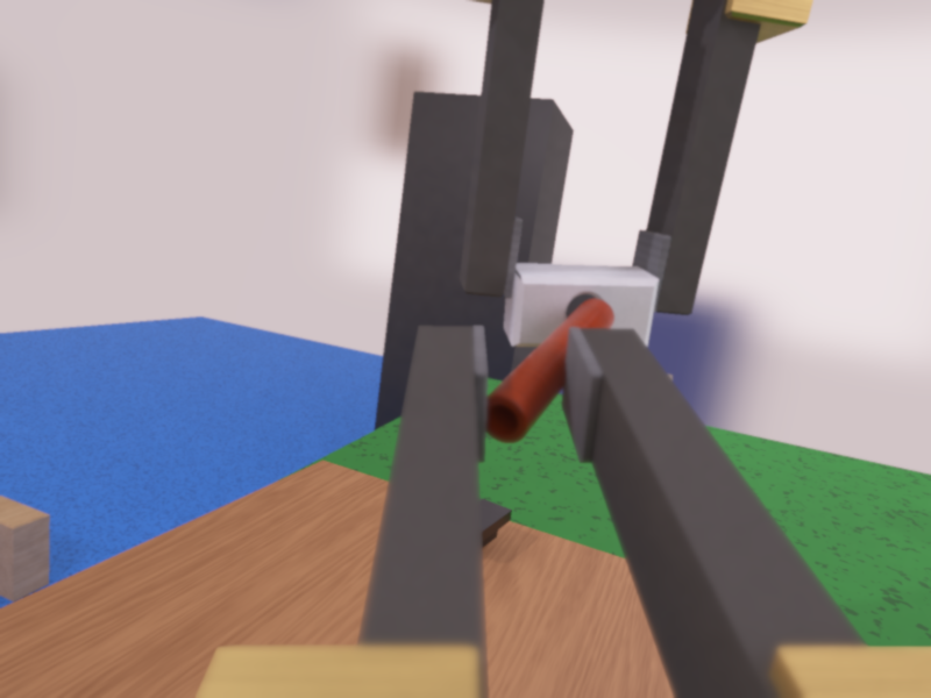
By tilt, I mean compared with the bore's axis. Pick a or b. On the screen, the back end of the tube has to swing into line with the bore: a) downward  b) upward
b

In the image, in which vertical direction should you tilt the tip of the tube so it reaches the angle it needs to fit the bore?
Down

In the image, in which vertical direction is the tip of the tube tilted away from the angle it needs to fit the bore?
Up

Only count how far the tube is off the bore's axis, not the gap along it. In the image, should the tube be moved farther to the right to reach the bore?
No

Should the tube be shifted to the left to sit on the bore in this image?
Yes

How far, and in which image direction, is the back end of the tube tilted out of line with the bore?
33° to the left

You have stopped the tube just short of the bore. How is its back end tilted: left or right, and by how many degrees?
Left, 33°
